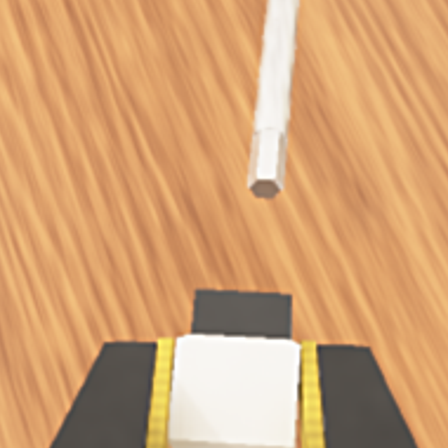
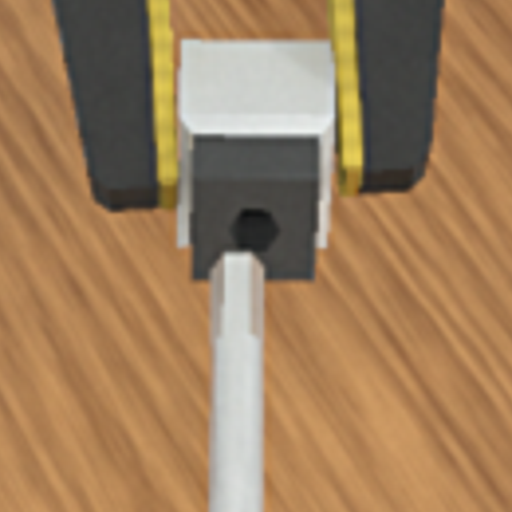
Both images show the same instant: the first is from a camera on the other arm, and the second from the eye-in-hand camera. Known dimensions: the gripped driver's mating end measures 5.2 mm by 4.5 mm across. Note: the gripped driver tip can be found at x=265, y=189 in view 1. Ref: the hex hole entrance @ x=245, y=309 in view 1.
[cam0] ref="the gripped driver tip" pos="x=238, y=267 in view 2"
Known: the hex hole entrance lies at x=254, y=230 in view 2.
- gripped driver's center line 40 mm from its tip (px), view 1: x=282, y=13
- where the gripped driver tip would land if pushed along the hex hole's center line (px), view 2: x=239, y=173
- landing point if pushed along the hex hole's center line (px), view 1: x=256, y=289
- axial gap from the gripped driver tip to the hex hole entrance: 15.9 mm
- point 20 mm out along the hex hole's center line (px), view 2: x=254, y=349
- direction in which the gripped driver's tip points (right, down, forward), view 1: [-0.08, 0.77, -0.64]
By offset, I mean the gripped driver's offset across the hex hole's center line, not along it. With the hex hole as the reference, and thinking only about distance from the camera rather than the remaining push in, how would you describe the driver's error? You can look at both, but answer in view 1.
Closer to the camera than the target
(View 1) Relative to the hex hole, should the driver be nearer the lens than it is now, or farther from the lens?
Farther
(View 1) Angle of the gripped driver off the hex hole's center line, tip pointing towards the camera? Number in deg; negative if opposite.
14
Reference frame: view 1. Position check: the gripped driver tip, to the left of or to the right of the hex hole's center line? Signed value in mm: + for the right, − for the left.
1.4
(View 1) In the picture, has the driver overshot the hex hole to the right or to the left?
It has overshot to the right.
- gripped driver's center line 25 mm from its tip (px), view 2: x=236, y=480
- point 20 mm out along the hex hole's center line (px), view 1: x=255, y=187
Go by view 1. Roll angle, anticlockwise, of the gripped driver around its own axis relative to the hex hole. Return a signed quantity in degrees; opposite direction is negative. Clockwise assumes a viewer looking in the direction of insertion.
3
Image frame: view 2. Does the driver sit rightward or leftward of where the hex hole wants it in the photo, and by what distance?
Leftward, 1.6 mm
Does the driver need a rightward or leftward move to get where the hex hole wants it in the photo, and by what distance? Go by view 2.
Rightward, 1.6 mm
